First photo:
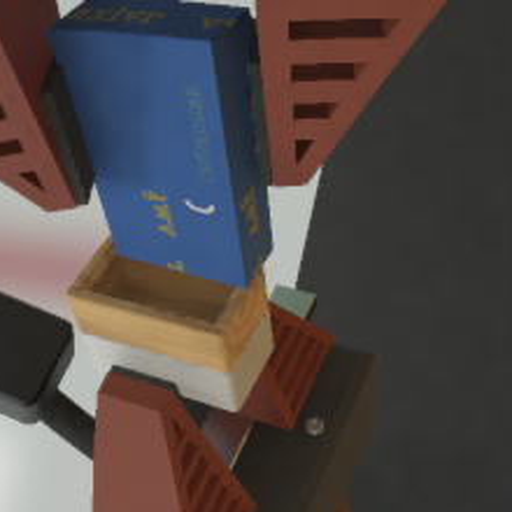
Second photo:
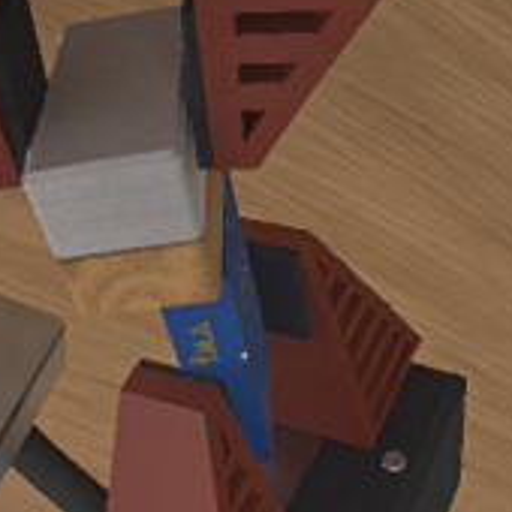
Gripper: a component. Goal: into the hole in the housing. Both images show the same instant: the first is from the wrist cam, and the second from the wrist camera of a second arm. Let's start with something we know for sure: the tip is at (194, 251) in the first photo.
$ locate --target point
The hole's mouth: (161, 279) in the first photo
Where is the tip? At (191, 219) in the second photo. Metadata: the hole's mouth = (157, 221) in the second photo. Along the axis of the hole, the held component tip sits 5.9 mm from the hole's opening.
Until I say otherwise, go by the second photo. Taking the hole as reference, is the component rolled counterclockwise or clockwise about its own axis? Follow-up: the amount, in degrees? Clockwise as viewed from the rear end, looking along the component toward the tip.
Clockwise, 1 degree
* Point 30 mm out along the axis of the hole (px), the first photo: (125, 148)
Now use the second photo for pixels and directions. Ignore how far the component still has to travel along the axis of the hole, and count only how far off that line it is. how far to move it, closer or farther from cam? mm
closer, 5.1 mm
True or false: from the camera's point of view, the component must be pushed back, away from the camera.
False
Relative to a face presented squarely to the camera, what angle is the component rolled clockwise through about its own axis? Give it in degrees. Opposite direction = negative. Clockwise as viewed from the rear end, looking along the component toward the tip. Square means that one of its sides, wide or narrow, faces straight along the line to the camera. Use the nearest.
-11
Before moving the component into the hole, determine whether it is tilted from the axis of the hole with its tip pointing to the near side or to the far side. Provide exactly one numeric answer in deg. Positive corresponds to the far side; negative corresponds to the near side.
0
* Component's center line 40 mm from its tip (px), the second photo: (237, 385)
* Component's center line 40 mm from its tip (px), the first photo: (152, 53)
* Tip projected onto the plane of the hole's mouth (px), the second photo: (182, 188)
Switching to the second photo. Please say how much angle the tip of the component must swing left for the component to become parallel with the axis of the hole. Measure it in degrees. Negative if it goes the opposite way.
0
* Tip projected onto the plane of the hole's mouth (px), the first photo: (199, 274)
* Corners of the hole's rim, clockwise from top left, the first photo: (116, 245), (240, 274), (212, 319), (86, 286)
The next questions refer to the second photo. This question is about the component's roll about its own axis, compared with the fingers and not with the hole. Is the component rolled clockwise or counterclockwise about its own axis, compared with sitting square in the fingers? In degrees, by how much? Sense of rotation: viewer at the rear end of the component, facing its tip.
Clockwise, 26 degrees
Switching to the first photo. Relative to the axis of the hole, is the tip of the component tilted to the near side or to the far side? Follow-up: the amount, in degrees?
0 degrees
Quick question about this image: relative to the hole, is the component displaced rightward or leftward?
It's displaced rightward.
